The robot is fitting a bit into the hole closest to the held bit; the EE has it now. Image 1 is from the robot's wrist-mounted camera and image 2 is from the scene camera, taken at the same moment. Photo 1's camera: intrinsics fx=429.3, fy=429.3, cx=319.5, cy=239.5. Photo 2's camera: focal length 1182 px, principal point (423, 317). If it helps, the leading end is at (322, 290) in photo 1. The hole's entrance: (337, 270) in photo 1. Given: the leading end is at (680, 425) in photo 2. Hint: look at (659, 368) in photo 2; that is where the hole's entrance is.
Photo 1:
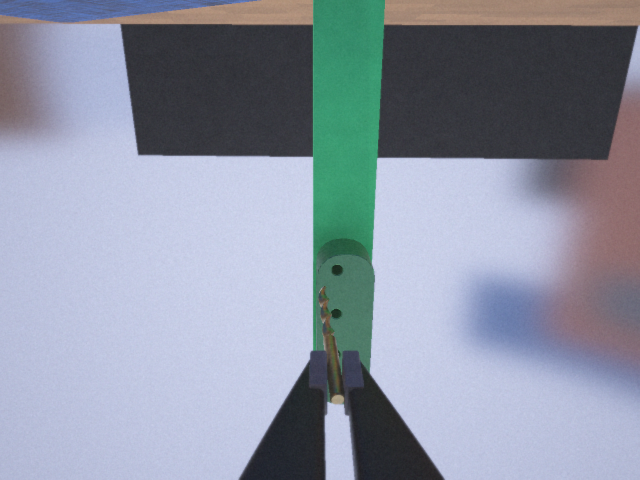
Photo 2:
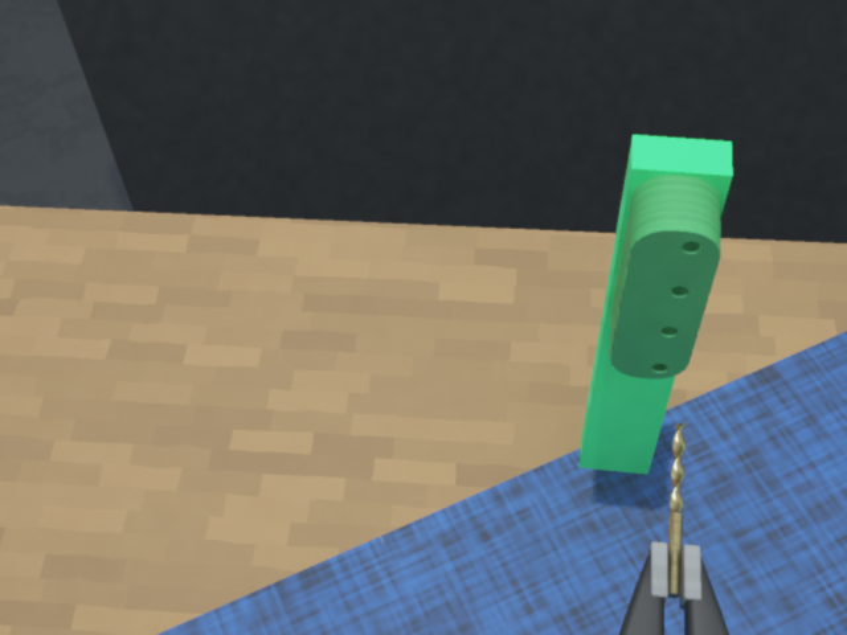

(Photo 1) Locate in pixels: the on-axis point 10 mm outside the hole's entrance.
(338, 278)
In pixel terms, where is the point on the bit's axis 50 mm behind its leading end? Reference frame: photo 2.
(674, 554)
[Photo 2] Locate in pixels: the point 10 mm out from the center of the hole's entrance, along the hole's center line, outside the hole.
(659, 392)
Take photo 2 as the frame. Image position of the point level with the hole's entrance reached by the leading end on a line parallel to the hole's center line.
(680, 370)
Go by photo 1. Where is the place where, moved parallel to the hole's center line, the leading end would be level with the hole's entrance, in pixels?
(321, 269)
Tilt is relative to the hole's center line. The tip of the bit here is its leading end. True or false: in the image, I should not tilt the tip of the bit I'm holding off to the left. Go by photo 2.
False
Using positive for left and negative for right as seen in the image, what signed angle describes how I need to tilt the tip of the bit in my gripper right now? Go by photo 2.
2°
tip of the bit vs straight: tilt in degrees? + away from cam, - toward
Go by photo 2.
+4°
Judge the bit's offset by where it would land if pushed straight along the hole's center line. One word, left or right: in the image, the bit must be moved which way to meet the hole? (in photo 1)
right
